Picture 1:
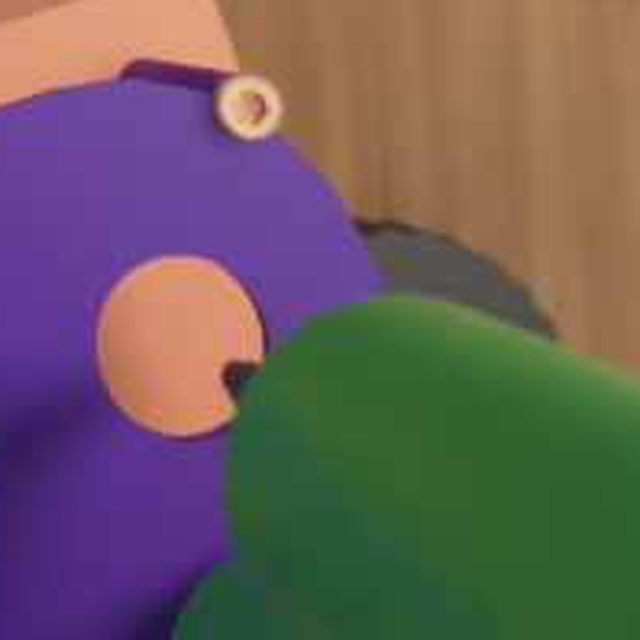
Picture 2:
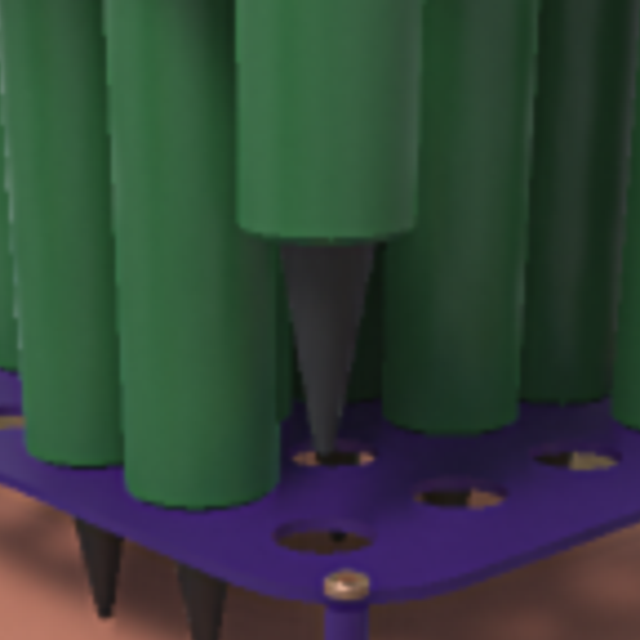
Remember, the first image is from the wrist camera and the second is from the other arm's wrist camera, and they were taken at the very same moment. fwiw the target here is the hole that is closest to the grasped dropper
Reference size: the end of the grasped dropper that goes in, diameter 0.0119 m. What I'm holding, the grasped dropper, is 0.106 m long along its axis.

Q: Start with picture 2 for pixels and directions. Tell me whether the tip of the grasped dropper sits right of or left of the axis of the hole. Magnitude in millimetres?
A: 0 mm

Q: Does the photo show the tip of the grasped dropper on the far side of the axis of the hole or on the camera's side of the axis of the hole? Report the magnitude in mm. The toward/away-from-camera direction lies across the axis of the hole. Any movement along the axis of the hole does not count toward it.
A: 0 mm

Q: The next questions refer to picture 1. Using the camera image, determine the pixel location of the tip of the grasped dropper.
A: [237, 377]

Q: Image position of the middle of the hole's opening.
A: [183, 347]

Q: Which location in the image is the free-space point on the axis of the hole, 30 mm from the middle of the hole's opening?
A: [346, 458]

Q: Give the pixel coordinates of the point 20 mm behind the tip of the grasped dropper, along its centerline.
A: [355, 457]

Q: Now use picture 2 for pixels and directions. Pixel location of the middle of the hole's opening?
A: [324, 535]

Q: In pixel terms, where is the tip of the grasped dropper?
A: [324, 450]

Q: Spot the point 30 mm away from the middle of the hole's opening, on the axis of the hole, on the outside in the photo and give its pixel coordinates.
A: [325, 296]

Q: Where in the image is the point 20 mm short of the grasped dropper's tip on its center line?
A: [326, 287]

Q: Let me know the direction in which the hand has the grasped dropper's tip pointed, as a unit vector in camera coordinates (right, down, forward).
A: [0.01, 0.92, 0.39]

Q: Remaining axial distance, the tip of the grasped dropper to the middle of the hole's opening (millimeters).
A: 11 mm

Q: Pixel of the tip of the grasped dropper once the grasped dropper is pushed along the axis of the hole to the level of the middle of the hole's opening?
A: [324, 536]

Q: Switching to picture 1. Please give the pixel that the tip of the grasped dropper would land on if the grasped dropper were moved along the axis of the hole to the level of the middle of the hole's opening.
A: [186, 343]

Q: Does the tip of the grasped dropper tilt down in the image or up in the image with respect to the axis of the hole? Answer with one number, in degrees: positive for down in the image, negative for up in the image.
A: 0
